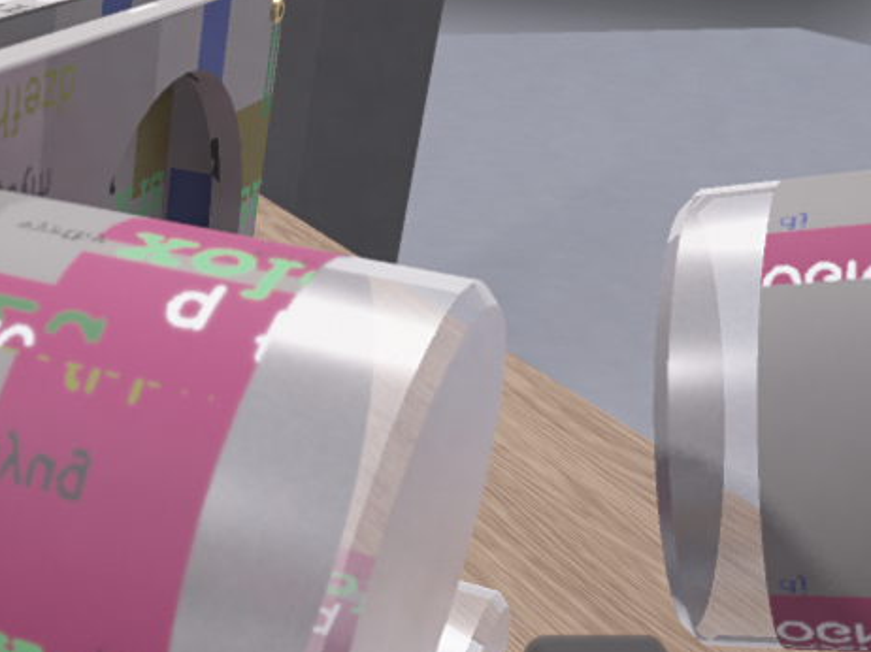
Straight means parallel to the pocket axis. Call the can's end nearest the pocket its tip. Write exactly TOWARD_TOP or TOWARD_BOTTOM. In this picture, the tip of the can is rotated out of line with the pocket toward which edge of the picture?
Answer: TOWARD_BOTTOM
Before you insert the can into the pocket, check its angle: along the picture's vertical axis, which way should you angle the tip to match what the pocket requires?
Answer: Up
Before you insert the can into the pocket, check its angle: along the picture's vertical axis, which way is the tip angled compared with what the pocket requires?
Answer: Down
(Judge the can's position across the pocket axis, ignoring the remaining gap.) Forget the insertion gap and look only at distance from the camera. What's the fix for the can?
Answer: Move it toward the camera.
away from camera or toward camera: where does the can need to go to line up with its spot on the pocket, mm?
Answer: toward camera, 4.6 mm
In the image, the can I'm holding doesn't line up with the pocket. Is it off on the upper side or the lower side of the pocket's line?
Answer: lower
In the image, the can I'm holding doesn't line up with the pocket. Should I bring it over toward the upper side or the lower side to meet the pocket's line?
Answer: upper
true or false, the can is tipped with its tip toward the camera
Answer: false
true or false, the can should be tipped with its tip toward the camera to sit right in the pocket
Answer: true
